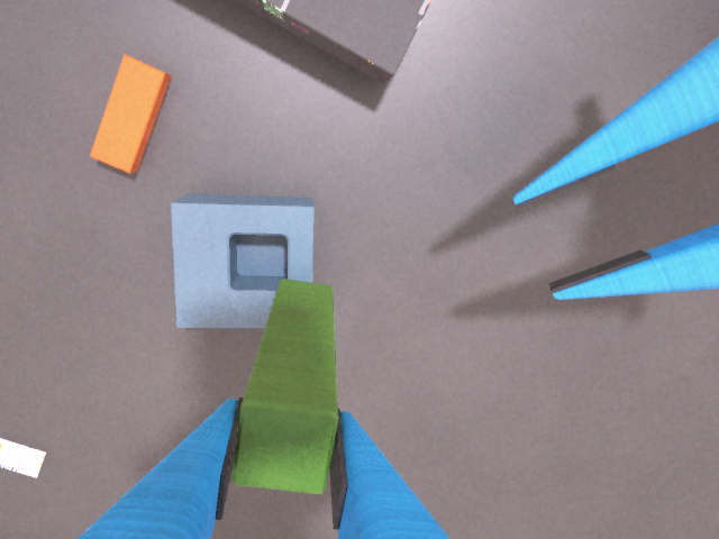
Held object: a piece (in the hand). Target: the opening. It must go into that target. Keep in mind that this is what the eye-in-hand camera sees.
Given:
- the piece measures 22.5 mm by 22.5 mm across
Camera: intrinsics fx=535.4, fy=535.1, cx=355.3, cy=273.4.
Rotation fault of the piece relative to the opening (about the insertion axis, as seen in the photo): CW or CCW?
CW
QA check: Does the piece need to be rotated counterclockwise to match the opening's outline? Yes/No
Yes
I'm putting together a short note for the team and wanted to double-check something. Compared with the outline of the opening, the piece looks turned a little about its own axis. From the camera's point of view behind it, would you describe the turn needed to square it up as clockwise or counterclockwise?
Counterclockwise
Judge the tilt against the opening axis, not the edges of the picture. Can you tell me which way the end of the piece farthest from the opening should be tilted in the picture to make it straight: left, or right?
Right
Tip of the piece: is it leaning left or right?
Right.
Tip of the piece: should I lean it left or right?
Left.
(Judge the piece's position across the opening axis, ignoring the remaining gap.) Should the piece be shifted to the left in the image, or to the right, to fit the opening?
It should be shifted to the left.
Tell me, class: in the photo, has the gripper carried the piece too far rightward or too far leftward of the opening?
It has carried it too far rightward.
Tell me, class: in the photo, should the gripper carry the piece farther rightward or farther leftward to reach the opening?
It should carry it farther leftward.
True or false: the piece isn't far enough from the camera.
False
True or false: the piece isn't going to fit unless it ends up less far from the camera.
True
